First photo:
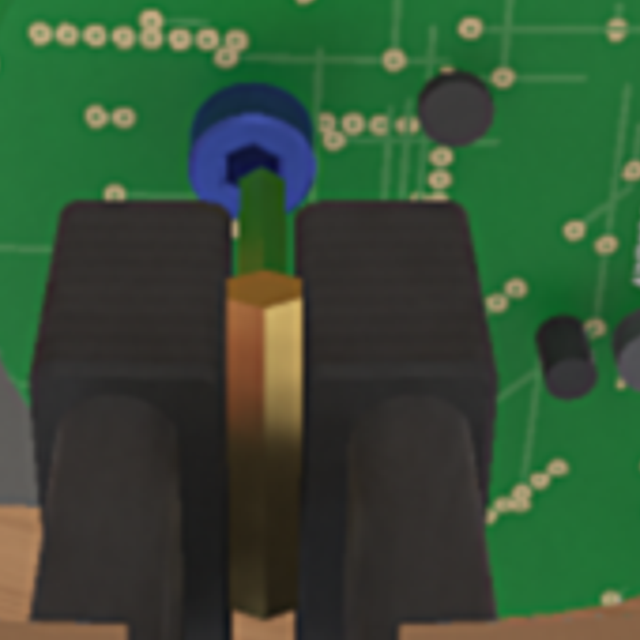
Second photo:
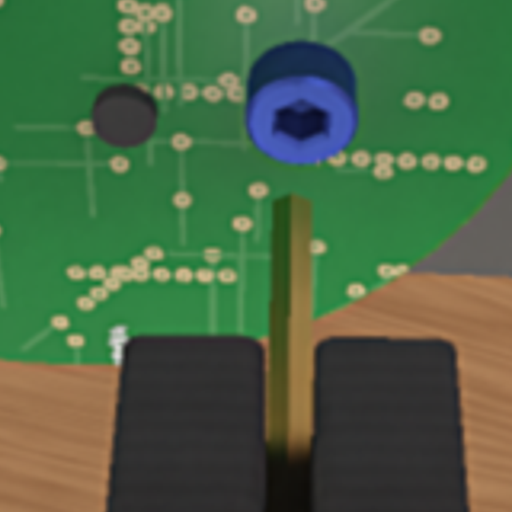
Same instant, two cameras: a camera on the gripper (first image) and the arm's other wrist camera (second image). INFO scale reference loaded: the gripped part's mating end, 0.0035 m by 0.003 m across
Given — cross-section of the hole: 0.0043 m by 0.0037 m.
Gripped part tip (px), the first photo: (262,190)
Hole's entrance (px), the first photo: (251,172)
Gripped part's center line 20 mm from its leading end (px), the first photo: (263,340)
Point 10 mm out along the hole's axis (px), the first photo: (250,252)
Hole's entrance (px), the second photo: (301,124)
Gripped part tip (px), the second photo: (291,206)
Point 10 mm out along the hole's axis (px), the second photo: (301,210)
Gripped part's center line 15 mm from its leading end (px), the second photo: (289,367)
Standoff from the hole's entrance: 6.6 mm
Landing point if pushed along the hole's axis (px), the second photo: (292,150)
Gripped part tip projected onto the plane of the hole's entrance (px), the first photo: (262,139)

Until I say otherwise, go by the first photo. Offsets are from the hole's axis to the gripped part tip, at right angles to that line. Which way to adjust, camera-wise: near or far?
Far.

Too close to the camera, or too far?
Too close.

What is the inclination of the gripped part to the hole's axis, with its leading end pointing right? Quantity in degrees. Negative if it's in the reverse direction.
0

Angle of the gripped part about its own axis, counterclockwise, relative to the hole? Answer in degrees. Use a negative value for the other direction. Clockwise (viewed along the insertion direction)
2

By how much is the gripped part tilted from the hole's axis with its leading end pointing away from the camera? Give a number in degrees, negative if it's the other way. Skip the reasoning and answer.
7

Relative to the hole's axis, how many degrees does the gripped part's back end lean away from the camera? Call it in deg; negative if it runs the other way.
-7

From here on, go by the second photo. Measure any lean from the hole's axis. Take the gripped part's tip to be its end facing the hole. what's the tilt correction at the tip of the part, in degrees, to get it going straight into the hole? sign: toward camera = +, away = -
-7°

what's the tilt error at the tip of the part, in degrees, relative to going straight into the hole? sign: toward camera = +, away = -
+7°
